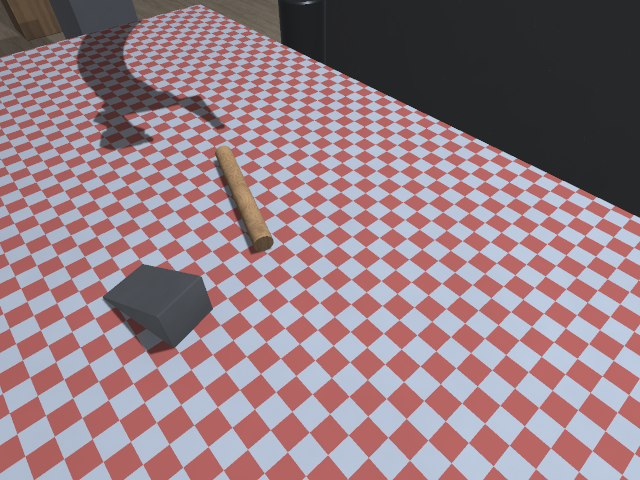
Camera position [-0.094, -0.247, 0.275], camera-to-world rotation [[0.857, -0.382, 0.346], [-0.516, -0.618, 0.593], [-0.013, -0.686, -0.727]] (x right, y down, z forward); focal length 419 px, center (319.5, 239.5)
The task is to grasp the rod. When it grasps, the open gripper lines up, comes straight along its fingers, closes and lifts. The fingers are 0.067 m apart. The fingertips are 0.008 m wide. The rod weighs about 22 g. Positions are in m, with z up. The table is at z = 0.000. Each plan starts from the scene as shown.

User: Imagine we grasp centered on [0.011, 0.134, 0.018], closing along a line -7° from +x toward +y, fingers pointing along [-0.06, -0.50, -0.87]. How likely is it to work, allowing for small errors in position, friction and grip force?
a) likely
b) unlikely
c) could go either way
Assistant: b

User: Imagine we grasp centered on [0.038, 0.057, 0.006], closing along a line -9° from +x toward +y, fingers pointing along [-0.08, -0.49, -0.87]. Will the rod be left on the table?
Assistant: Yes

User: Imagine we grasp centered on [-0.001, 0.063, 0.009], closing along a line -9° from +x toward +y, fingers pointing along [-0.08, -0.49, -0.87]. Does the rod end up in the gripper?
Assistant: Yes.

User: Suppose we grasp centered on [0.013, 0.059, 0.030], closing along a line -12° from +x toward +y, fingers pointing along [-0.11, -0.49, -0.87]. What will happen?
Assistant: The fingers miss it, and close on air.

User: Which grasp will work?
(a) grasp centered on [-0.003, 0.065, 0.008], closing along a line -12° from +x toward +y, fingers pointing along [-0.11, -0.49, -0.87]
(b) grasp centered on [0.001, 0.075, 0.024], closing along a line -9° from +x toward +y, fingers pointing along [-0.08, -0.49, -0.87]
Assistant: (a)

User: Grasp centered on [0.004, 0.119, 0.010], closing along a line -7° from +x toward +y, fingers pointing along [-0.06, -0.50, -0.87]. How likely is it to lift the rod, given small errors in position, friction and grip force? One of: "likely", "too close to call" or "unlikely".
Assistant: likely

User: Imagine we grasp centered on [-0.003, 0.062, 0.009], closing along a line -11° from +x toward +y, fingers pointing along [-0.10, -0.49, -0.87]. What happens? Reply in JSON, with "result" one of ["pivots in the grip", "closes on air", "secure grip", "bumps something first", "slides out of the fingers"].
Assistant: {"result": "secure grip"}

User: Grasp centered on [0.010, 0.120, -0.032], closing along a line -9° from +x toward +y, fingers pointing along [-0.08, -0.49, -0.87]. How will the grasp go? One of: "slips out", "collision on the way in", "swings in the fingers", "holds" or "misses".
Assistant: collision on the way in
